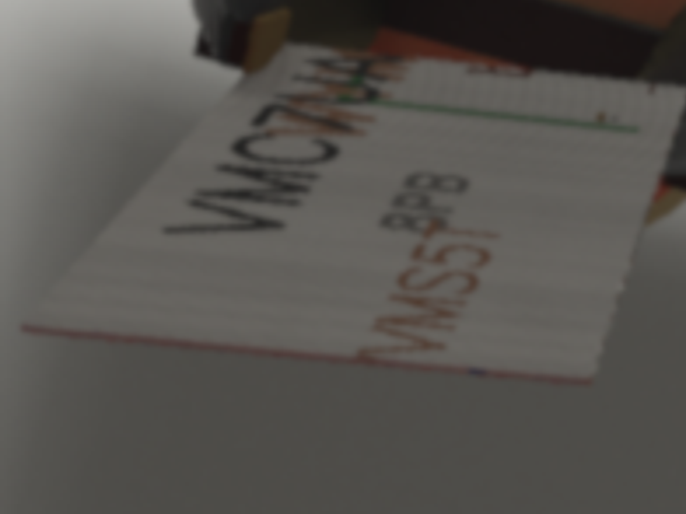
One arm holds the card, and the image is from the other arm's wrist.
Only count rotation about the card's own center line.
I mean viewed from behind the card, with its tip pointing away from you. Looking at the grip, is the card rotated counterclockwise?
no
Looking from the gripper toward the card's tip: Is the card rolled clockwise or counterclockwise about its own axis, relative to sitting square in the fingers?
clockwise
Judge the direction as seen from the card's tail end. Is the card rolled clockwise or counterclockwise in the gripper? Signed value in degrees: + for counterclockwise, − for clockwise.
-10
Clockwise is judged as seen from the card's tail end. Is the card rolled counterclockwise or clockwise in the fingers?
clockwise
